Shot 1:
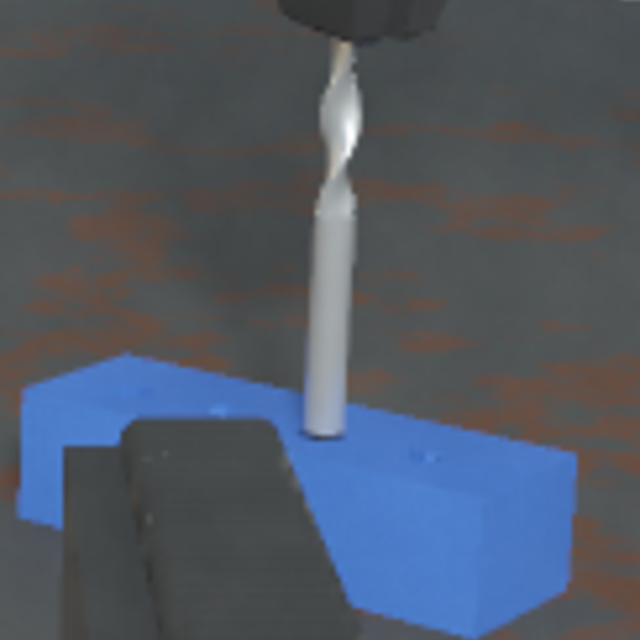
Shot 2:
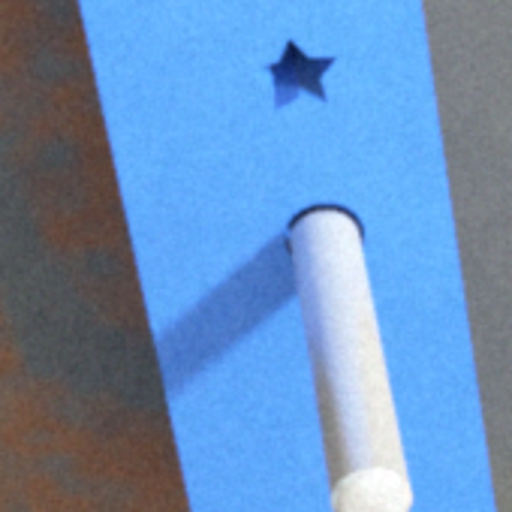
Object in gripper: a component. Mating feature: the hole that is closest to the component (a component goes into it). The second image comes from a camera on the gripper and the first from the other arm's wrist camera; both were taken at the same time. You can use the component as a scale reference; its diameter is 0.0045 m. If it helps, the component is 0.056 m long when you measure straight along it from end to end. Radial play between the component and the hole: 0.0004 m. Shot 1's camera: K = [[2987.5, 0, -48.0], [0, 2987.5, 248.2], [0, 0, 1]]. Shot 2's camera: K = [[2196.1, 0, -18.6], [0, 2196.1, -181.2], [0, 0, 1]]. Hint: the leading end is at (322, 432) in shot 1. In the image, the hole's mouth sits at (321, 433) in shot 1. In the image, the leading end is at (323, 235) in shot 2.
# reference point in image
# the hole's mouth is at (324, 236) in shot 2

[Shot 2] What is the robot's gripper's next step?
It's lined up and straight, so guide it straight in.

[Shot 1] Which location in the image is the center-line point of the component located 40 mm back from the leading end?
(342, 73)

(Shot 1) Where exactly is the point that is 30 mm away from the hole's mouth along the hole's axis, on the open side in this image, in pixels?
(335, 166)

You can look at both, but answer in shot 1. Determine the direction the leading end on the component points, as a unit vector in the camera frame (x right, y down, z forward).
[-0.02, 0.97, 0.23]

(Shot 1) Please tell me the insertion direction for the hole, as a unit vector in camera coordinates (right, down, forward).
[-0.02, 0.97, 0.23]

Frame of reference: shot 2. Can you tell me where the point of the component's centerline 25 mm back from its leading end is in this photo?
(371, 504)

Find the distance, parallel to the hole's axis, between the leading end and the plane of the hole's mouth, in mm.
0.2 mm

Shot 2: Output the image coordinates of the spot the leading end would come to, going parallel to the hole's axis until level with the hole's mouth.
(323, 234)

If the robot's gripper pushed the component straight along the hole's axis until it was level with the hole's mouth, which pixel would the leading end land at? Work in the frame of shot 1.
(322, 433)
